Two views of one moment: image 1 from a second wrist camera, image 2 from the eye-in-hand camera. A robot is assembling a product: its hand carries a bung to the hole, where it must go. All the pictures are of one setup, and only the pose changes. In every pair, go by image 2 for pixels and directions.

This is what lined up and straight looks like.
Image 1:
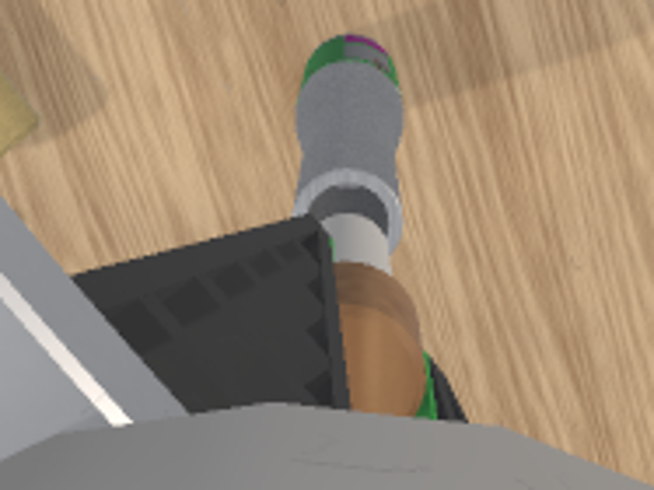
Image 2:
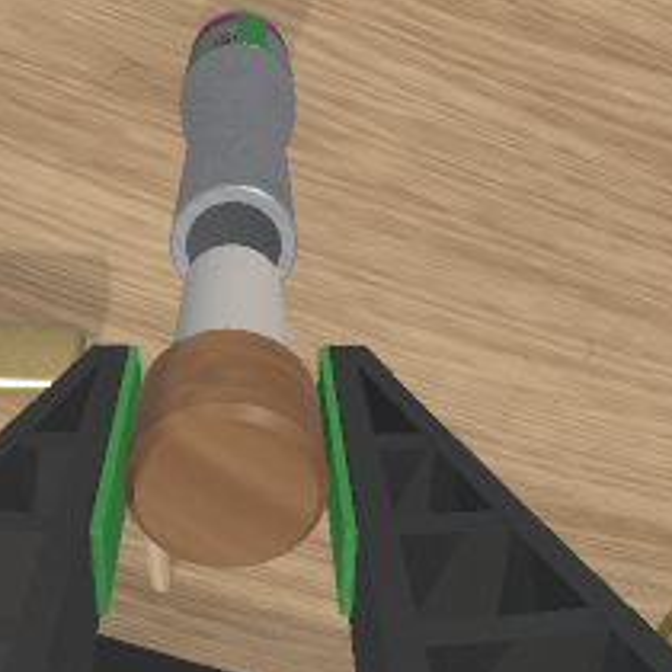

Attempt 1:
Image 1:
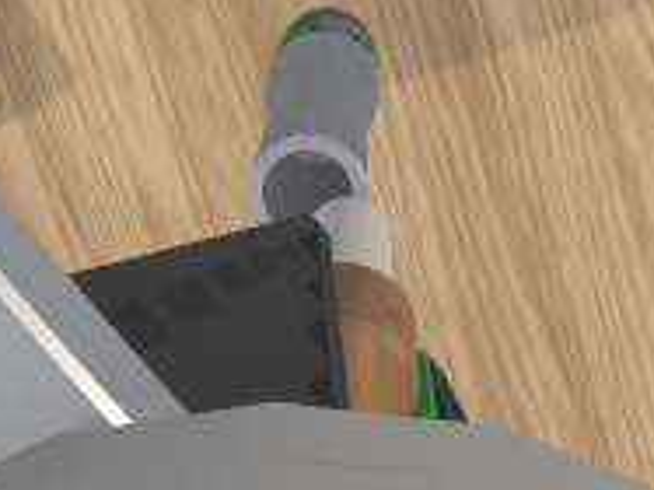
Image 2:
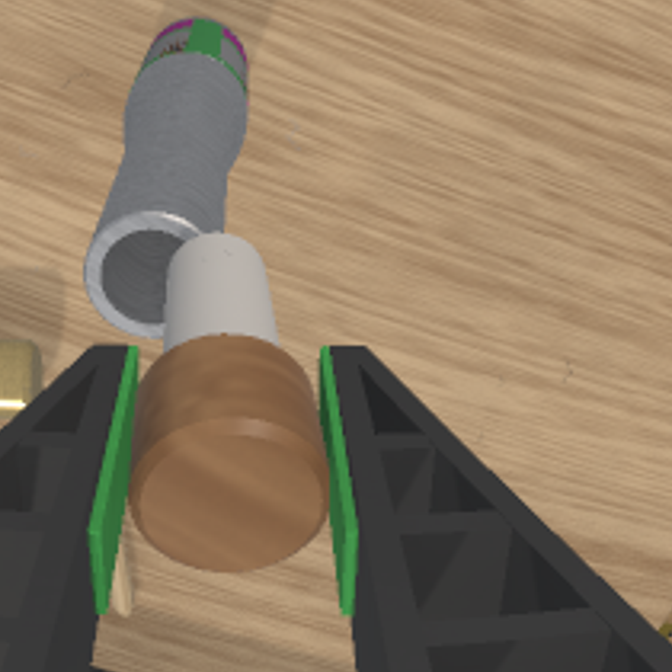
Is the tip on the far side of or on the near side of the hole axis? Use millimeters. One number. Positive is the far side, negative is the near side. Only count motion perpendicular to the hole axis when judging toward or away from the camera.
-2.2

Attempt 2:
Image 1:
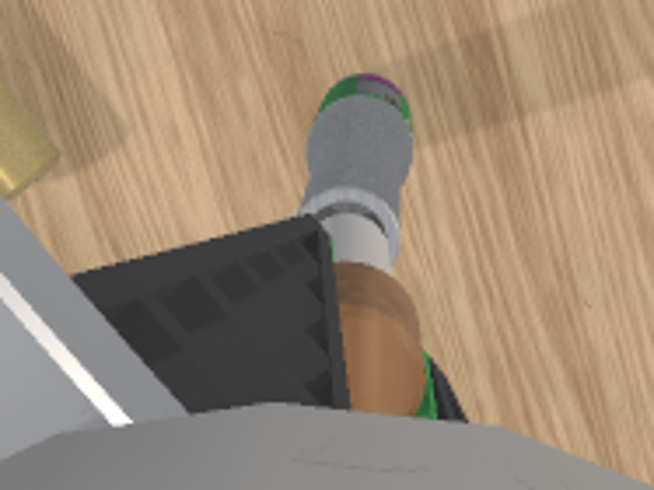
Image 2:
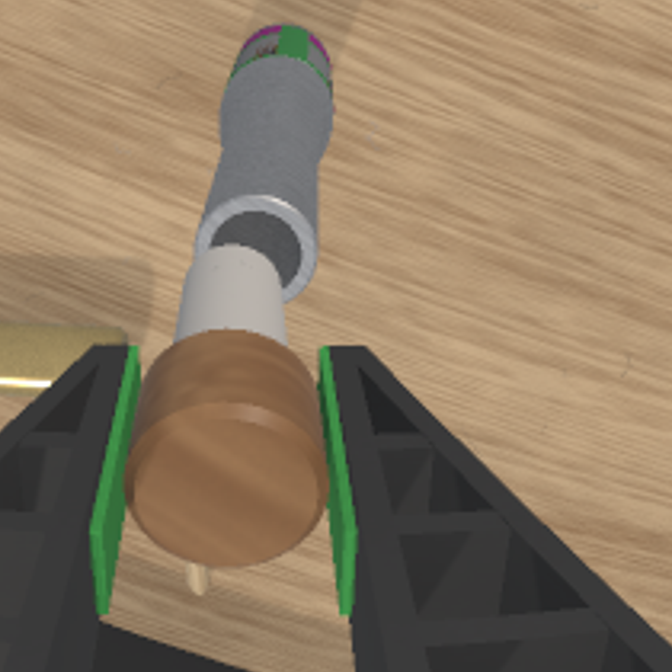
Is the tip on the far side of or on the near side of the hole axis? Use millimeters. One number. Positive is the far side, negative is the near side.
-2.1

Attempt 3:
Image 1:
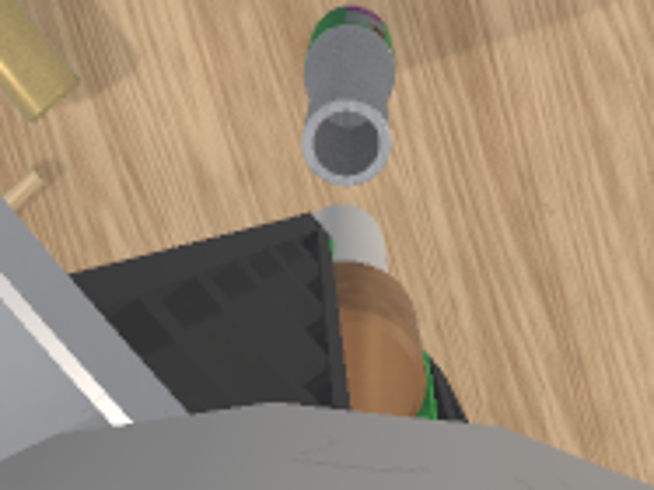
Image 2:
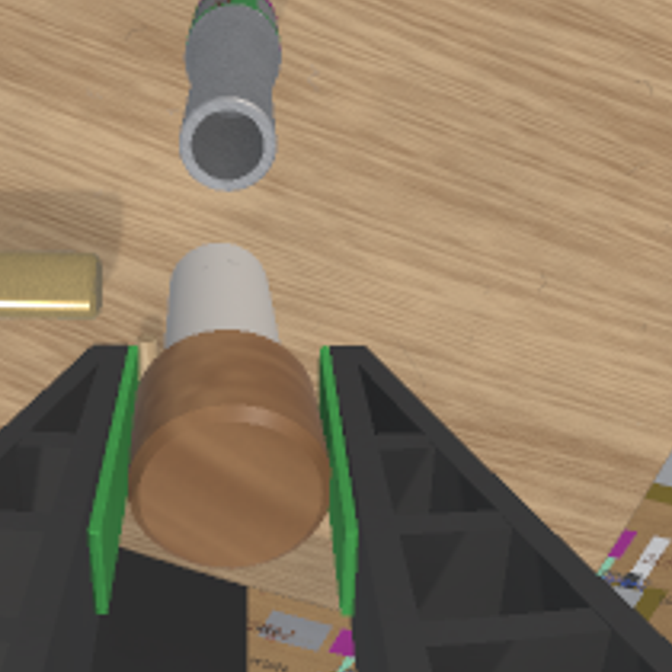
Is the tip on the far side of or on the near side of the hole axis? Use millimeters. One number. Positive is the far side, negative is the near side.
0.1

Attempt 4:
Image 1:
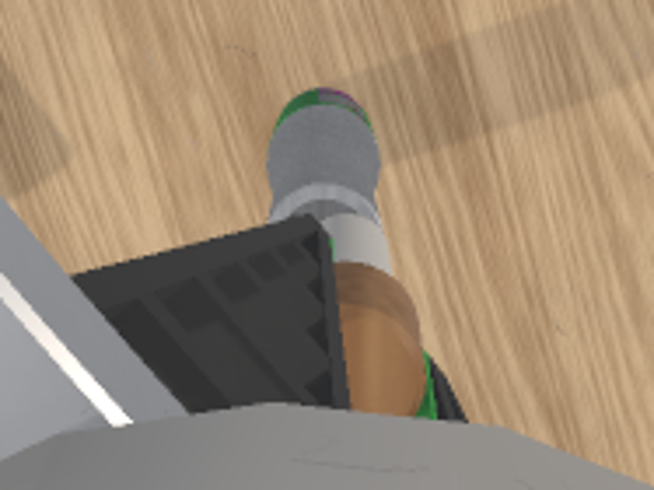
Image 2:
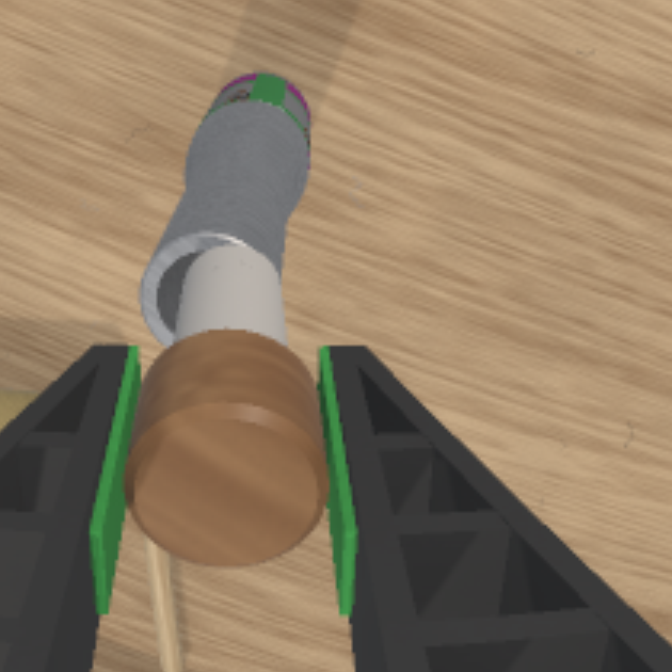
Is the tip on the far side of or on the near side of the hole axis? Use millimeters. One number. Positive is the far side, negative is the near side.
-2.3

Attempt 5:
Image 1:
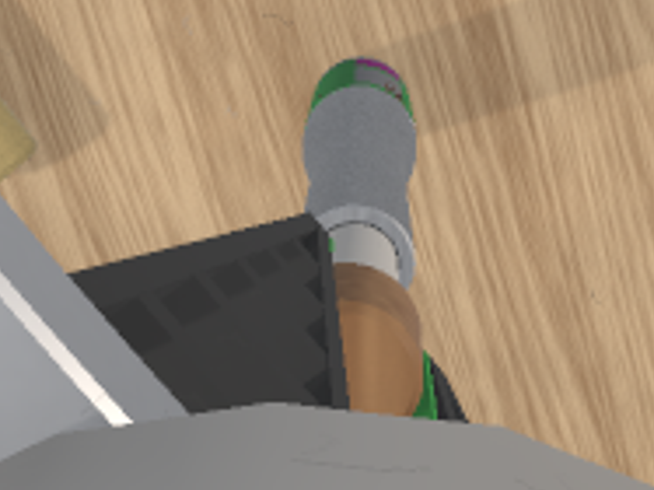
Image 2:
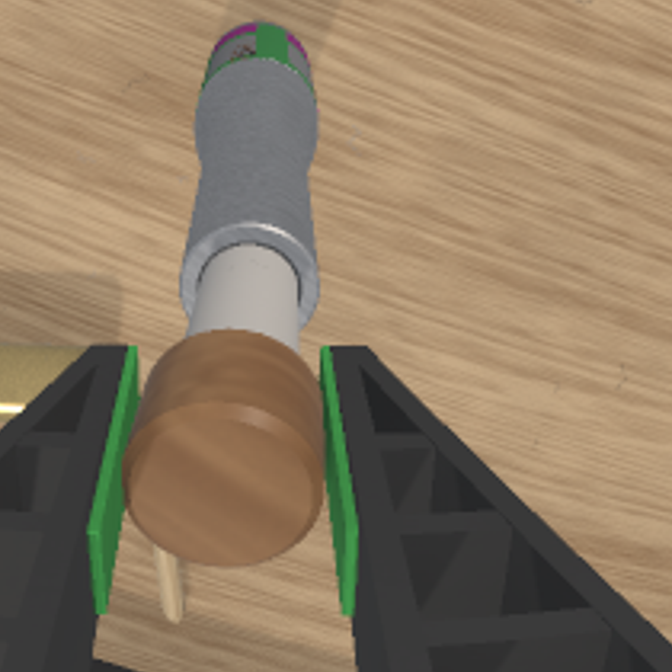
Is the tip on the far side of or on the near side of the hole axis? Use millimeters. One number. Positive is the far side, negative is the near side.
-0.1
